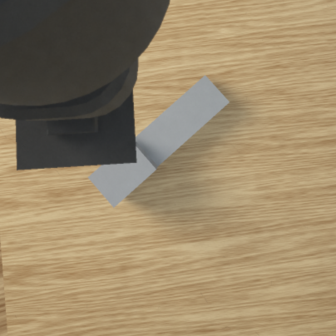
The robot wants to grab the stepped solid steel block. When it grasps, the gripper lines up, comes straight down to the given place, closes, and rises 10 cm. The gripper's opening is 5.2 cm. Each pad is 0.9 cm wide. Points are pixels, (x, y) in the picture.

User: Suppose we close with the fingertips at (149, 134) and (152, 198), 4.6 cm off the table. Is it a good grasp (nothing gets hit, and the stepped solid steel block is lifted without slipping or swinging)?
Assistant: No.
